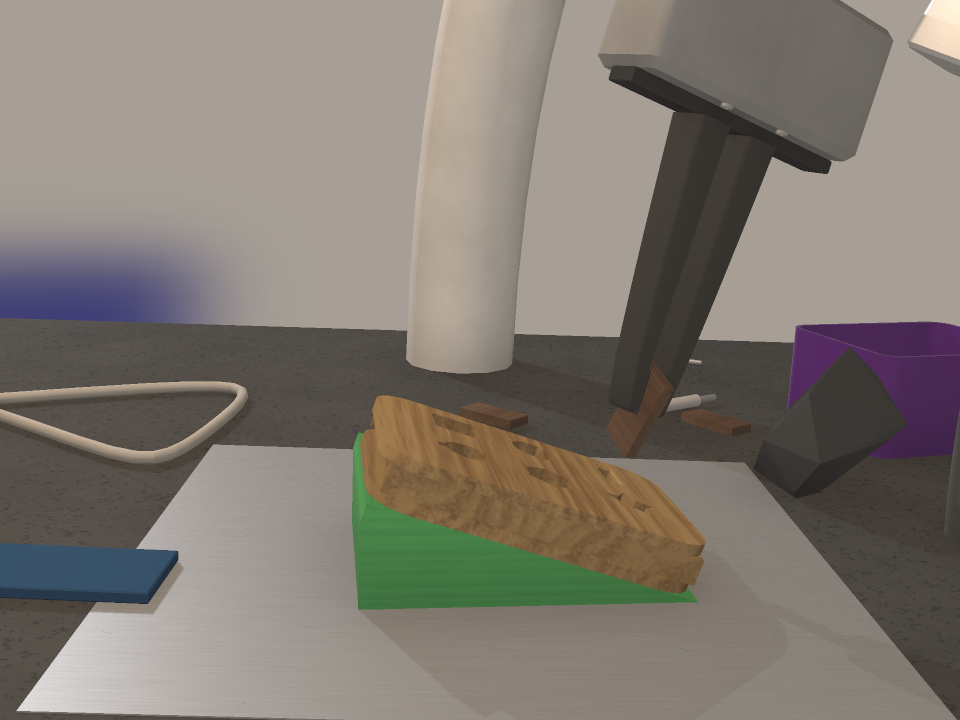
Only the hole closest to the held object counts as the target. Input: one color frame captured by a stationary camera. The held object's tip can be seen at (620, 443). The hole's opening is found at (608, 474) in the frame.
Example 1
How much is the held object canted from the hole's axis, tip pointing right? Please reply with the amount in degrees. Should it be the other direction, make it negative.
-7

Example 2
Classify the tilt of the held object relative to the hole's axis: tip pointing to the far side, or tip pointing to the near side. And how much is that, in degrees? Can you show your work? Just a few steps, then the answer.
If it were straight, the held object would be seen about 79° from end-on
It's seen about 57° from end-on
Its back end leans 79 - 57 = 22° to the near side, so its tip points to the far side
So: Far side, 22°

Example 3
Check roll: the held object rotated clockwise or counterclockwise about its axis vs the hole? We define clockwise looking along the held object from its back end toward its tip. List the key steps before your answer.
Across its tip, its midline runs from (610, 428) to (629, 457)
Matched to the hole, that would run from (618, 430) to (622, 456)
So it's rolled about 24° counterclockwise
So: Counterclockwise

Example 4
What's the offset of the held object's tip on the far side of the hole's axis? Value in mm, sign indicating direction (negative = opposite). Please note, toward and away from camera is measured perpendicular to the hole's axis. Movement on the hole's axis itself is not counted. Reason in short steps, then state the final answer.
Tip at (620, 443), hole at (608, 474)
Gap along the axis ≈ 14.5 mm
Pushed straight in, it lands at (608, 473)
Its miss has a component of 0.5 px to the far side
Scale that way ≈ 0.5 px/mm
Offset = 0.5 / 0.5 = 1.0 mm
So: +1.0

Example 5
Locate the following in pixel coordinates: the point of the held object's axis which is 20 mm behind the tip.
(639, 408)

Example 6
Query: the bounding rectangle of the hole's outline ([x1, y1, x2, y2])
[596, 465, 621, 483]

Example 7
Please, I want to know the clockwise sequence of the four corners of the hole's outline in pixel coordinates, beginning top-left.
(596, 465), (609, 469), (621, 483), (607, 479)

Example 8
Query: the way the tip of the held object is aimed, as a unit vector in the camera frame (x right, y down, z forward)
[-0.34, 0.77, 0.54]

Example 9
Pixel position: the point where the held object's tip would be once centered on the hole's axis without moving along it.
(620, 443)

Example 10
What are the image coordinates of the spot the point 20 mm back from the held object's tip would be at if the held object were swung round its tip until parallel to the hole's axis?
(636, 400)
